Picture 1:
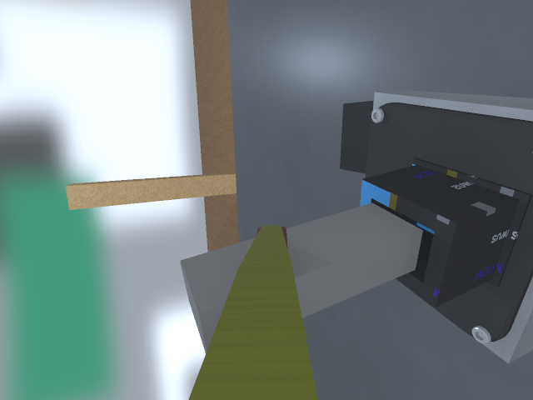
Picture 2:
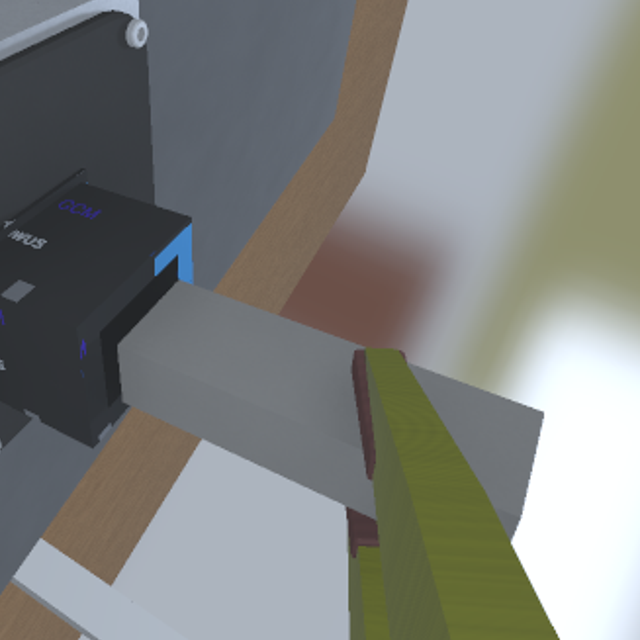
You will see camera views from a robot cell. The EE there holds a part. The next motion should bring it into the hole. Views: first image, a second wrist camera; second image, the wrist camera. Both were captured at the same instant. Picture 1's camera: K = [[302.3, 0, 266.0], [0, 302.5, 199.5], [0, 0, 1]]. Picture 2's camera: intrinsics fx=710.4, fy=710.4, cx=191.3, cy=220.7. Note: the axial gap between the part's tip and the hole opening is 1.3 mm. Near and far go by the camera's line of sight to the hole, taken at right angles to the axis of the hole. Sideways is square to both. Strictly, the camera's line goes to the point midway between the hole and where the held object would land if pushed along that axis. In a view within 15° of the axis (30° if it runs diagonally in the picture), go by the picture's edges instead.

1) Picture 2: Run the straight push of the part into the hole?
Yes. It's lined up and straight, so guide it straight in.
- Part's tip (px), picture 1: (393, 234)
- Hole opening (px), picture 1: (395, 237)
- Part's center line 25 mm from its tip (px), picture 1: (325, 258)
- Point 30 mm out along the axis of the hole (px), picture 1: (314, 267)
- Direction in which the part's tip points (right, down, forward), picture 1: [0.91, -0.23, 0.35]
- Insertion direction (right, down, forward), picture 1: [0.91, -0.23, 0.35]
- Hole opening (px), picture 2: (144, 329)
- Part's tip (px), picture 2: (150, 338)
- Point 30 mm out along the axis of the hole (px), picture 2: (300, 392)
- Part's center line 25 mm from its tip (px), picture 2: (278, 391)
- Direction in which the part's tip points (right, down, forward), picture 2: [-0.86, -0.28, 0.42]
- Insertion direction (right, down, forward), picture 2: [-0.86, -0.27, 0.42]
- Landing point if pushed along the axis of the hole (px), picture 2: (144, 336)
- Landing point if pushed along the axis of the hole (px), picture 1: (396, 233)
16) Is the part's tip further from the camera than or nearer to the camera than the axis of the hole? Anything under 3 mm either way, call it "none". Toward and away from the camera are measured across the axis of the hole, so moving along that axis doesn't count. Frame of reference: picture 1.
none
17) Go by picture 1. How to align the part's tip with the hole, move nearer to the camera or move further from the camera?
Further
